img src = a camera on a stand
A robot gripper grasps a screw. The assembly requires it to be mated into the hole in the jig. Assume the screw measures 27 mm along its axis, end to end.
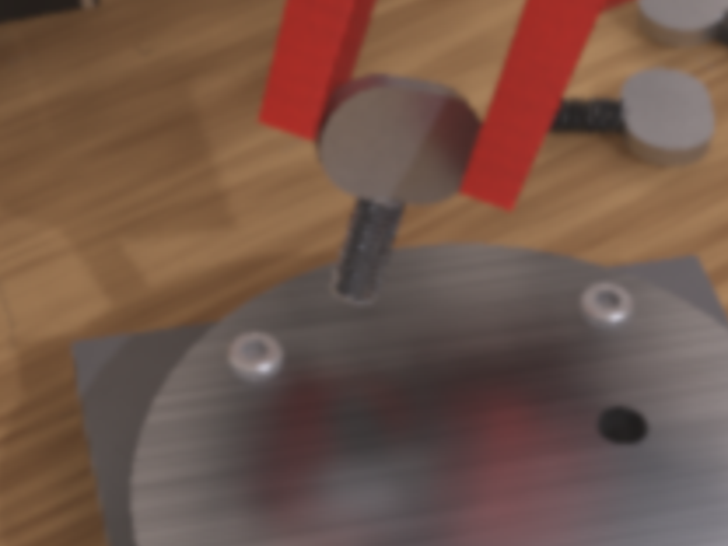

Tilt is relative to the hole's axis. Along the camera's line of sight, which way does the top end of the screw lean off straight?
Away from the camera
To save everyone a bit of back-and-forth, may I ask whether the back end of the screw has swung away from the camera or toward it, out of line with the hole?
Away
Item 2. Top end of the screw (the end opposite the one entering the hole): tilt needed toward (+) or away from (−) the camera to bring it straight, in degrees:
18°
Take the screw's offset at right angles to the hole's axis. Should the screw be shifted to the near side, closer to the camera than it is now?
Yes
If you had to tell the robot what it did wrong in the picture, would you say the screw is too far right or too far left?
I'd say it's too far left.
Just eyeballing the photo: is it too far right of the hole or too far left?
It's too far left.
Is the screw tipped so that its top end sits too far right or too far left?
right
